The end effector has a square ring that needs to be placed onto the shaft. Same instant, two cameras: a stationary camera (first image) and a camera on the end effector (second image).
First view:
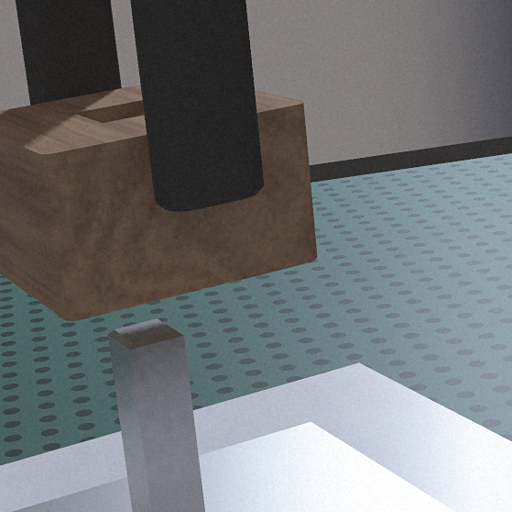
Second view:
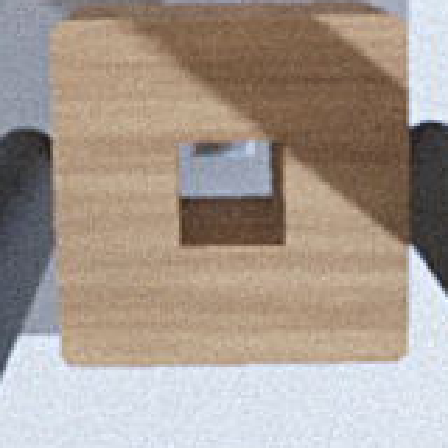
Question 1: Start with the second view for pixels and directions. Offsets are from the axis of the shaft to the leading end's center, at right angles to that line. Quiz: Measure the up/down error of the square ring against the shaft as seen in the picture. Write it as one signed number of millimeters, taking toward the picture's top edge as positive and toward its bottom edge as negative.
-1.3 mm
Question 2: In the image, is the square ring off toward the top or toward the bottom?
Bottom
